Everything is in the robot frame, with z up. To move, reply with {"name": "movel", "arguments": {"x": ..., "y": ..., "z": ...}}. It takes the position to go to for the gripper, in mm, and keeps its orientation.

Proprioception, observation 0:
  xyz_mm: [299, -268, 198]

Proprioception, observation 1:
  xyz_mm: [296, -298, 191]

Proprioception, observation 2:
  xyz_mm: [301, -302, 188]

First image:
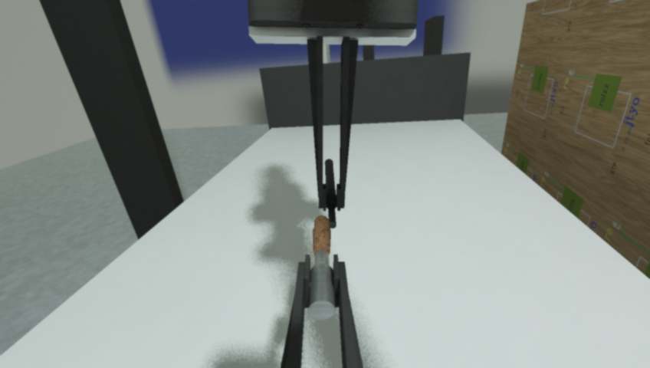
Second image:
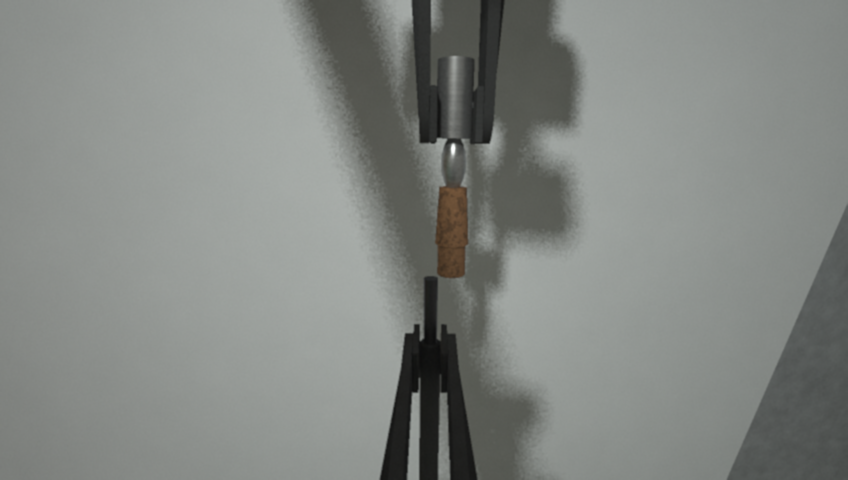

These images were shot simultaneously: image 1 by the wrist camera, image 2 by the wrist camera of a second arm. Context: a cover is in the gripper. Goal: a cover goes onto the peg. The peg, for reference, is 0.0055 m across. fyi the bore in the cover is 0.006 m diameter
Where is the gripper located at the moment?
[301, -302, 188]
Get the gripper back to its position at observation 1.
{"name": "movel", "arguments": {"x": 296, "y": -298, "z": 191}}
